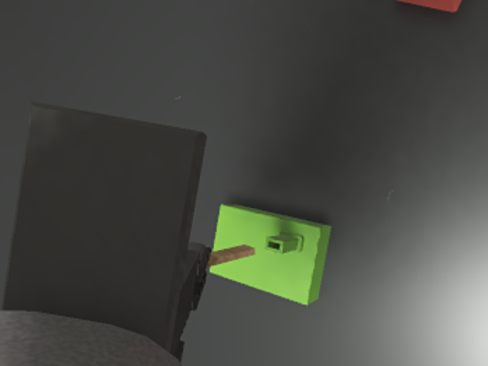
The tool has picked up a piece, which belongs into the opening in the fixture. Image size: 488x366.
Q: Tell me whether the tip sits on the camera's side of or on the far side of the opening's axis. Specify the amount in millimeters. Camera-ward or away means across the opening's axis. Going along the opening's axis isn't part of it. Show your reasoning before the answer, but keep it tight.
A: Tip at (249,249), opening at (273,245)
Gap along the axis ≈ 32.9 mm
Pushed straight in, it lands at (278,243)
Its miss has a component of 5.2 px towards the camera
Scale that way ≈ 1.64 px/mm
Offset = 5.2 / 1.64 = 3.2 mm
Answer: Camera's side, 3.2 mm
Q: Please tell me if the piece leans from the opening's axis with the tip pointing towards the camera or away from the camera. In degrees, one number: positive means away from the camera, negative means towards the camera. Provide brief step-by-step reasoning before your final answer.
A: If it were straight, the piece would be seen about 30° from end-on
It's seen about 45° from end-on
Its back end leans 45 - 30 = 15° away from the camera, so its tip points towards the camera
Answer: -15
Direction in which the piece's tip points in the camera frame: [0.69, -0.06, 0.72]
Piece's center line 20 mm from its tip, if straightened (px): (227,253)
